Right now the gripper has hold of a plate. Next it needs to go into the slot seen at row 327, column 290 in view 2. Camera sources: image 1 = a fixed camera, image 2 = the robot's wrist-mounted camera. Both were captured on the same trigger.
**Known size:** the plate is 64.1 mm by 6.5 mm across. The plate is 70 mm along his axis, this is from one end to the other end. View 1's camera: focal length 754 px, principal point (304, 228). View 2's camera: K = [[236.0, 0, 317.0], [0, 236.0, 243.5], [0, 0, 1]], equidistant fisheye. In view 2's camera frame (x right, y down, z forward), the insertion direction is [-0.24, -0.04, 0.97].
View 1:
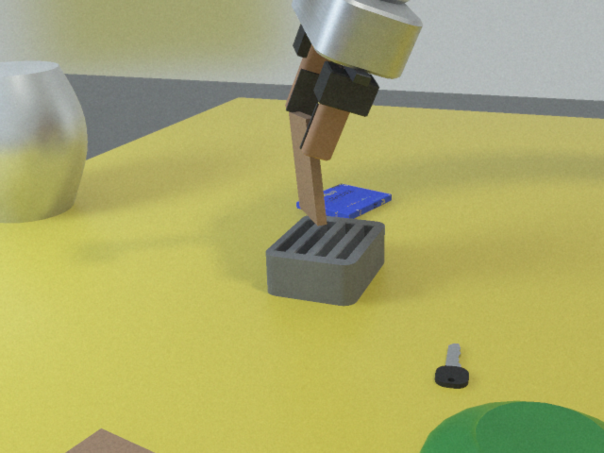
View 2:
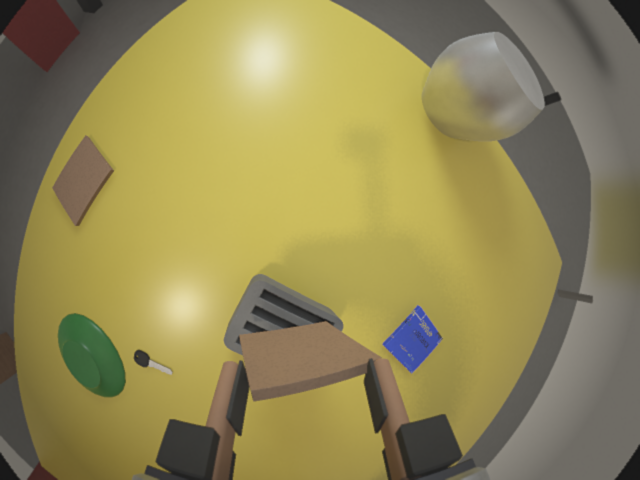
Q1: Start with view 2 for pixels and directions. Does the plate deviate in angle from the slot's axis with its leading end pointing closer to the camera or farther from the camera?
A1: Farther
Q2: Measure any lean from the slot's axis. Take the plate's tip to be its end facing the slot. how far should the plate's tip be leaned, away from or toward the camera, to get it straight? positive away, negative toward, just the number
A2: -2°
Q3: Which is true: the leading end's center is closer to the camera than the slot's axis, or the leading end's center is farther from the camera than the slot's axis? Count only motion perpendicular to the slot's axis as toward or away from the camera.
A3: Closer
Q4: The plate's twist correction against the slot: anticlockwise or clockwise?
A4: The twist correction is clockwise.
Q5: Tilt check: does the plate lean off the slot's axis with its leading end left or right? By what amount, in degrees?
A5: 8° left
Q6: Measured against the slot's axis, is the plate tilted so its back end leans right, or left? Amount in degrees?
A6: 8° right
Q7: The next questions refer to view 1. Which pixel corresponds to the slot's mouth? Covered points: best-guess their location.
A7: (316, 236)
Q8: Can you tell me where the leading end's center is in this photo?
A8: (312, 215)
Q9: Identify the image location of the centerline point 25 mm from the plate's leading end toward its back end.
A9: (308, 180)
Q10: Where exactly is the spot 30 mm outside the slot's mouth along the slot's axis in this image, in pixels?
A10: (315, 196)
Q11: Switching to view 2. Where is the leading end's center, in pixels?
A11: (284, 332)
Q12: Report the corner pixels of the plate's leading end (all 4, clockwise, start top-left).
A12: (239, 334), (325, 321), (326, 329), (240, 343)
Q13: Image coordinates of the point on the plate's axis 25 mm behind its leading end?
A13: (294, 345)
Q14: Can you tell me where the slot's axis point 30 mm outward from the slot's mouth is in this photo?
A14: (296, 343)
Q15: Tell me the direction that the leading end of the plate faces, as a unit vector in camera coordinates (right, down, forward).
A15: [-0.37, 0.02, 0.93]
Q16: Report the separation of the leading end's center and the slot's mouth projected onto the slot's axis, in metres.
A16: 0.018
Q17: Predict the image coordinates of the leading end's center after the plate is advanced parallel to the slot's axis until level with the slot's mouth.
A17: (282, 323)
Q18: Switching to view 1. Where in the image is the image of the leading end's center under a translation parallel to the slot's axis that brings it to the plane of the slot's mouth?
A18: (313, 239)
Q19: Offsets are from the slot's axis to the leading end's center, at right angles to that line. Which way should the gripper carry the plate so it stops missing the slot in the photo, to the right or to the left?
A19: It should carry it to the right.
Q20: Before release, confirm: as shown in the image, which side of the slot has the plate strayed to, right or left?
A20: Left
